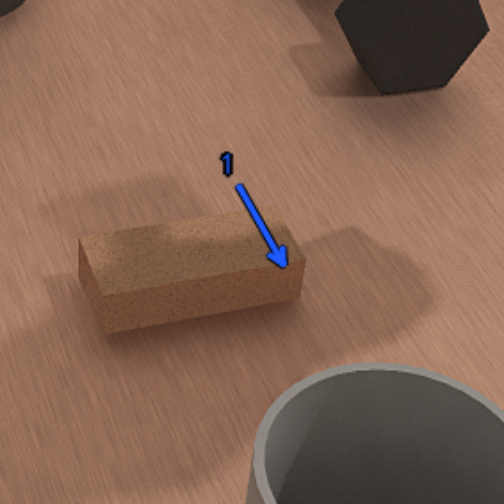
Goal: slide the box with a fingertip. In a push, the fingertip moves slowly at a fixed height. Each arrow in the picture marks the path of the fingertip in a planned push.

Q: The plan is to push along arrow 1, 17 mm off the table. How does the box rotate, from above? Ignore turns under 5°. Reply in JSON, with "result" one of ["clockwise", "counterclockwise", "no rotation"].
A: {"result": "clockwise"}
